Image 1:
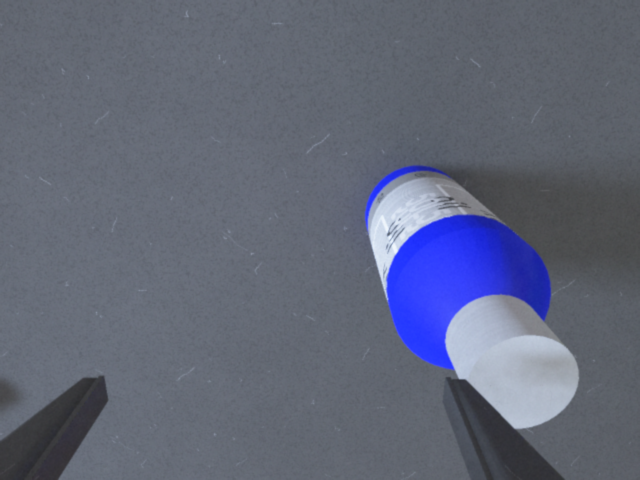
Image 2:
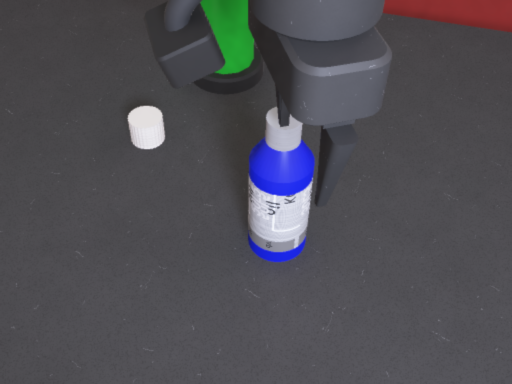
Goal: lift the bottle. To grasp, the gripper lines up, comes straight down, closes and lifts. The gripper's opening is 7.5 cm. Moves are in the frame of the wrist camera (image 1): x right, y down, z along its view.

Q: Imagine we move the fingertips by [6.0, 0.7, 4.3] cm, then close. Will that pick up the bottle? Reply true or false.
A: false
